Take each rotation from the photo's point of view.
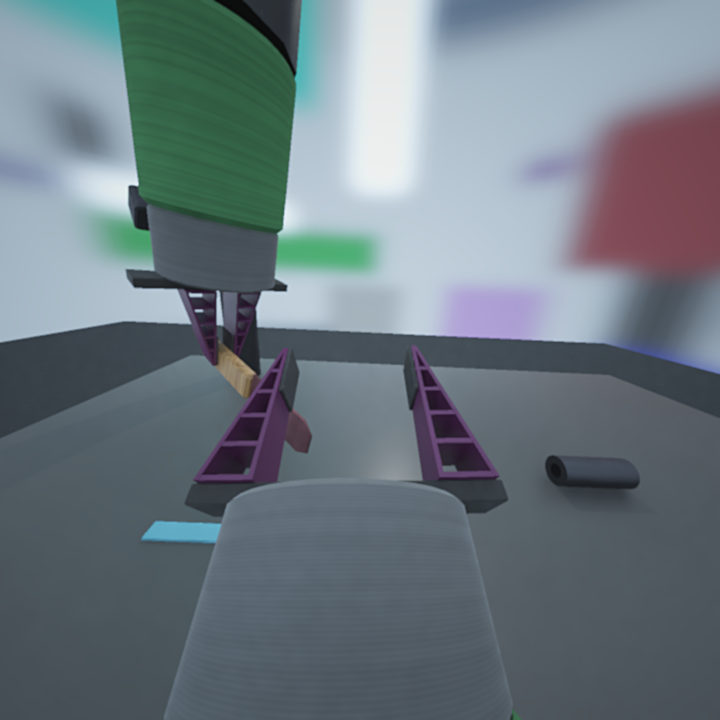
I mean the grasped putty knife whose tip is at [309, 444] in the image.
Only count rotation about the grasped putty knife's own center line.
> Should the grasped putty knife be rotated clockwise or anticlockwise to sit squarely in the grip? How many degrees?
6.0° anticlockwise
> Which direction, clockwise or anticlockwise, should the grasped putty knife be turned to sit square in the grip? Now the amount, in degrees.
6.0° anticlockwise
